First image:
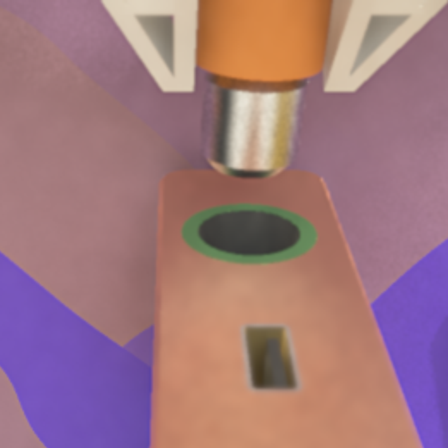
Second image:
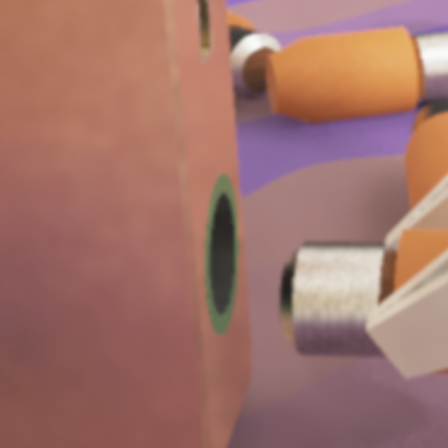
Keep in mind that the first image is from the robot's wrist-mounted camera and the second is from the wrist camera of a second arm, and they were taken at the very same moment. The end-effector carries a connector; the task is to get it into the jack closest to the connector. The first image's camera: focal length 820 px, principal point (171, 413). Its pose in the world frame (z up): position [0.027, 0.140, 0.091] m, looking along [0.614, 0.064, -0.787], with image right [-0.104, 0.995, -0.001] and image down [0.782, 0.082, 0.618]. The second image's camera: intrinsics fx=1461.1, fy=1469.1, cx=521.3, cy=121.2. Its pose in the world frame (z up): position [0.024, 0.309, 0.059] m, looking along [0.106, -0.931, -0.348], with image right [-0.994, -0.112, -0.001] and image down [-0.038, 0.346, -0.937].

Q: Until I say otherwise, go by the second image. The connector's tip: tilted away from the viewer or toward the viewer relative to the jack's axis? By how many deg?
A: 2° away

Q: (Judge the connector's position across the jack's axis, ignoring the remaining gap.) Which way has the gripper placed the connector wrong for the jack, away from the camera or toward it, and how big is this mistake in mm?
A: Away from the camera, 2.9 mm.

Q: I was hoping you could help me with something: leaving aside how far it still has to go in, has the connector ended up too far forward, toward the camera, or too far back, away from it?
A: back

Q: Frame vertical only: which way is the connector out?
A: Toward the bottom
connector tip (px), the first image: (246, 165)
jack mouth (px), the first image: (249, 232)
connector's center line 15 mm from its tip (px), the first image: (258, 52)
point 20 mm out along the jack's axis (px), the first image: (258, 85)
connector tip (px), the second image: (287, 297)
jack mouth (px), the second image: (222, 253)
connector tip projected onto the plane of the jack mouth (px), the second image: (226, 297)
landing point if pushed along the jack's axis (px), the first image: (244, 214)

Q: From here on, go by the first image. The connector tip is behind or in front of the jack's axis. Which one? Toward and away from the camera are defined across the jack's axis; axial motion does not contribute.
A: behind

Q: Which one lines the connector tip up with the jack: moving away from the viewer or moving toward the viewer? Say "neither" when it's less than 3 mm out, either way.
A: toward
